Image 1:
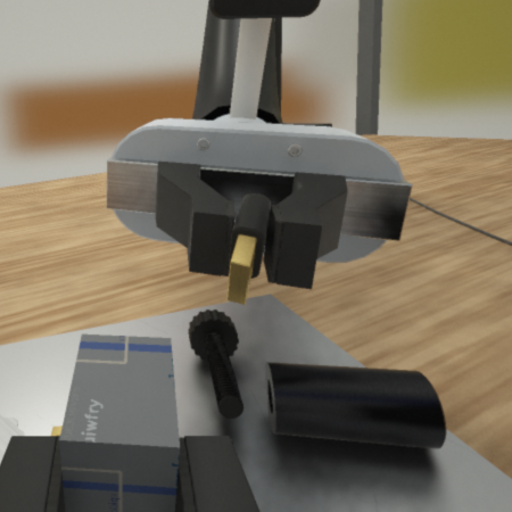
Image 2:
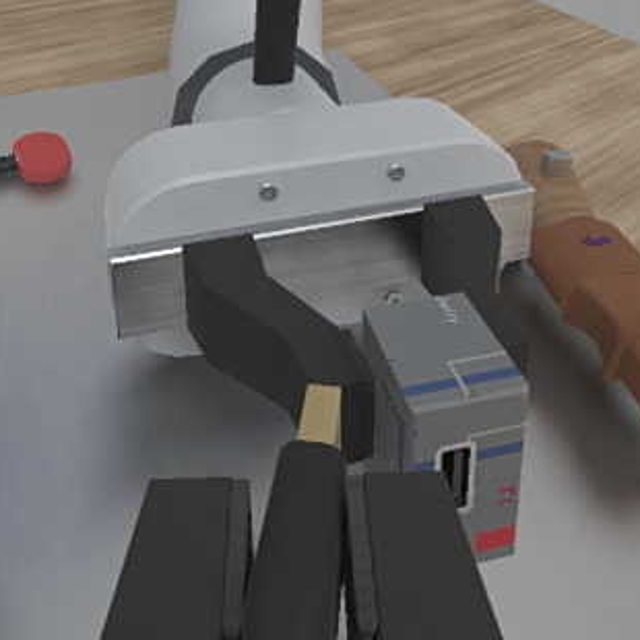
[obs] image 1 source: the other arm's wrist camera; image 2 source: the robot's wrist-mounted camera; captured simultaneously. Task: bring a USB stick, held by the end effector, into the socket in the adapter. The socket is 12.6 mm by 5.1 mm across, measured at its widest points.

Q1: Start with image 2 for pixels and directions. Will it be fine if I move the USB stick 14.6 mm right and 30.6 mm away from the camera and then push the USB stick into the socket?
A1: No. Tilt the USB stick's rear end 17° right and 13° away from the camera, pivoting on its tip. Then make that move, and guide it straight in.
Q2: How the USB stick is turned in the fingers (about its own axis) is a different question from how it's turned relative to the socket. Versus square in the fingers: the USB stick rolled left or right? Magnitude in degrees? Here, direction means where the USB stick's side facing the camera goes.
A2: right, 1°
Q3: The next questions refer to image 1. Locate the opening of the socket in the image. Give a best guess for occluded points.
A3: (135, 384)
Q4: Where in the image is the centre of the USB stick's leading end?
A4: (238, 284)
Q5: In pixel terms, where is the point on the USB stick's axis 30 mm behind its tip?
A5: (254, 219)
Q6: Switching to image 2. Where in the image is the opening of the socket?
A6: (454, 479)
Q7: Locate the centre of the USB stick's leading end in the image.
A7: (324, 424)
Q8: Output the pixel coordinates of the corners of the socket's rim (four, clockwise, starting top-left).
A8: (441, 451), (470, 445), (467, 506), (438, 513)
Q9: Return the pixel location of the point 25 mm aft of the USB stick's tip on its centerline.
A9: (296, 603)
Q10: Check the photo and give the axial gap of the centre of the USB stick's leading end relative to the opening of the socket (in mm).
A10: 7.9 mm
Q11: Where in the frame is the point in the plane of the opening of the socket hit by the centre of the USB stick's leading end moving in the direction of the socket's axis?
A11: (310, 381)
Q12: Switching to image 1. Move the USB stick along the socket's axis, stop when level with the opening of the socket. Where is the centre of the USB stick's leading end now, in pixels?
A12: (246, 306)
